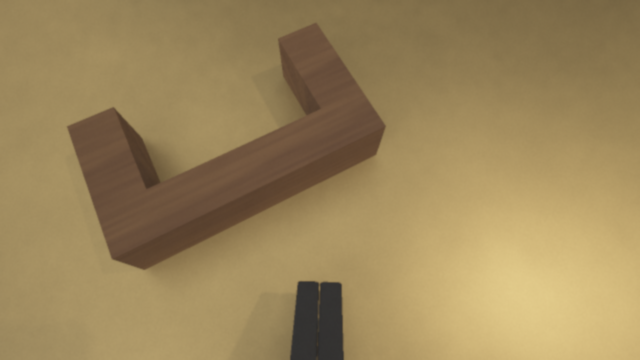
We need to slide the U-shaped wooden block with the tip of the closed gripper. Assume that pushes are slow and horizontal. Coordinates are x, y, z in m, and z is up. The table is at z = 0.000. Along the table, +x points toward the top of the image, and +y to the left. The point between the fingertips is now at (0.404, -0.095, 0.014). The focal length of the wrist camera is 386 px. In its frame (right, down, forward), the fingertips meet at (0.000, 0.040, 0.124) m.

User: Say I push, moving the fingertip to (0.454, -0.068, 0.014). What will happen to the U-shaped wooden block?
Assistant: It slides along with almost no turn.
